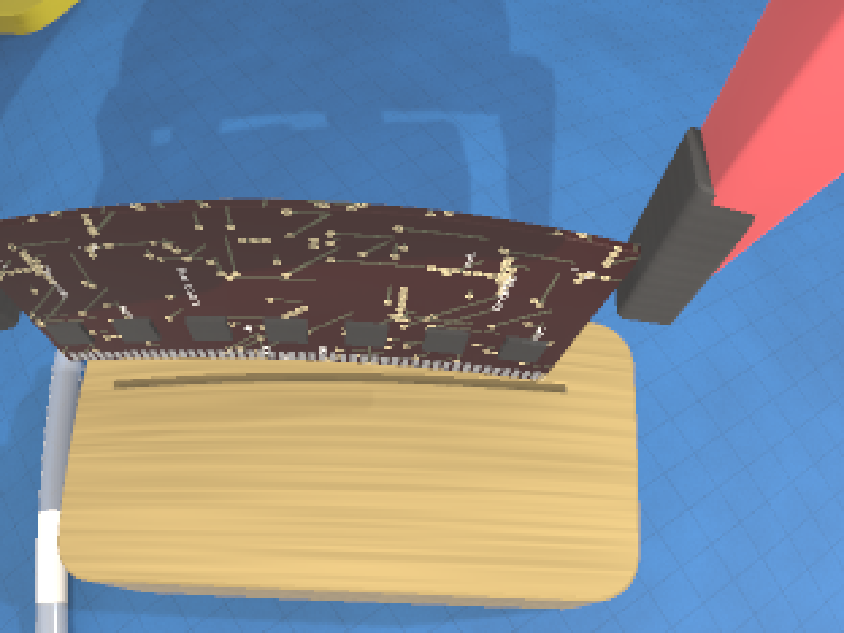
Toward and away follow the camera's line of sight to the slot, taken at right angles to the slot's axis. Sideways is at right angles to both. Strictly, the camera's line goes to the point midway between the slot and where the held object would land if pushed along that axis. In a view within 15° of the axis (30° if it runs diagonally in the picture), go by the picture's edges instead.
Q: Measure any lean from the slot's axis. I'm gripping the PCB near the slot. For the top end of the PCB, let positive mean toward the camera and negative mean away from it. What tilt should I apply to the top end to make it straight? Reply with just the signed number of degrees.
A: -3.7
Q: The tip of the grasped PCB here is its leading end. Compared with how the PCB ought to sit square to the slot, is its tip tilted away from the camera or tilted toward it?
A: Away from the camera
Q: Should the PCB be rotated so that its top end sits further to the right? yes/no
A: no
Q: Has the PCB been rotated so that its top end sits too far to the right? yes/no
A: yes
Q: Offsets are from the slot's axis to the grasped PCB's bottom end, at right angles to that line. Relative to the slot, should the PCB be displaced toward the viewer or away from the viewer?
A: Toward the viewer
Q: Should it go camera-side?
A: Yes.
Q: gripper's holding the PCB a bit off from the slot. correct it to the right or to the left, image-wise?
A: to the right
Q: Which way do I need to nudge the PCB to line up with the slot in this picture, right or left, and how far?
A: Right, 3.8 mm
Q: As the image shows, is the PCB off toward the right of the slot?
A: No
